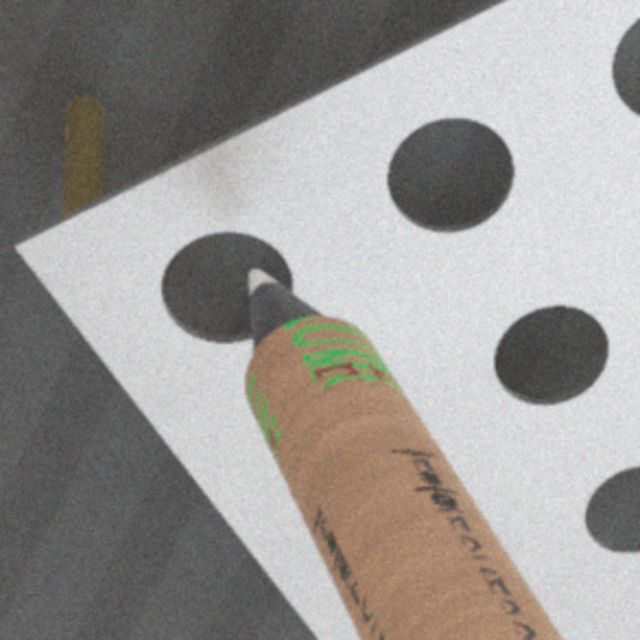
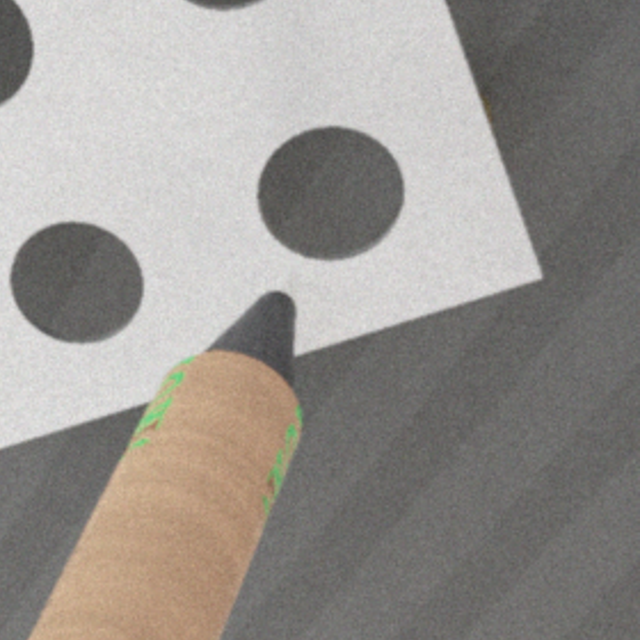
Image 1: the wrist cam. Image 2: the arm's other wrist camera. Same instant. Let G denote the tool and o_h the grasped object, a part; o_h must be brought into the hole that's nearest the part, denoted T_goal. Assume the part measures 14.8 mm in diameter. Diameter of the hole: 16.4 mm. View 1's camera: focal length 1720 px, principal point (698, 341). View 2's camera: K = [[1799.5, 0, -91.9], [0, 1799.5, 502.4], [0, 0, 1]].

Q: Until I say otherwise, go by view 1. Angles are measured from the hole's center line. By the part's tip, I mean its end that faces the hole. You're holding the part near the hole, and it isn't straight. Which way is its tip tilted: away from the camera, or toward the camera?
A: away
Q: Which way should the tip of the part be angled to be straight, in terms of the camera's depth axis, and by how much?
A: Toward the camera, 5°
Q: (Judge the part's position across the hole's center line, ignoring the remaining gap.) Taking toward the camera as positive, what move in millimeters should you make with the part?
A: -6 mm
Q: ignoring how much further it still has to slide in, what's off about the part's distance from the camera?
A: it's too close
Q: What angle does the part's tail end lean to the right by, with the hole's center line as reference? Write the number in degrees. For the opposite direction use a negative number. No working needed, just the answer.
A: 9
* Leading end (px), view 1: (255, 274)
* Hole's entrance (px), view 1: (228, 288)
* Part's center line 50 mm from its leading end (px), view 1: (367, 475)
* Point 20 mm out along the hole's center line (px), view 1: (238, 373)
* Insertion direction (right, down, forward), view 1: [-0.28, -0.52, 0.81]
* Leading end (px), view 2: (291, 275)
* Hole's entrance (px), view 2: (330, 195)
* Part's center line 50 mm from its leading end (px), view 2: (168, 544)
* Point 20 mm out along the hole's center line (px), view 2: (321, 271)
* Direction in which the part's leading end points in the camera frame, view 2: [0.38, -0.58, 0.72]
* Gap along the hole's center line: 8 mm
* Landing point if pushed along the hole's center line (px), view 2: (295, 244)
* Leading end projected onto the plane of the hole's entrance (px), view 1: (250, 242)
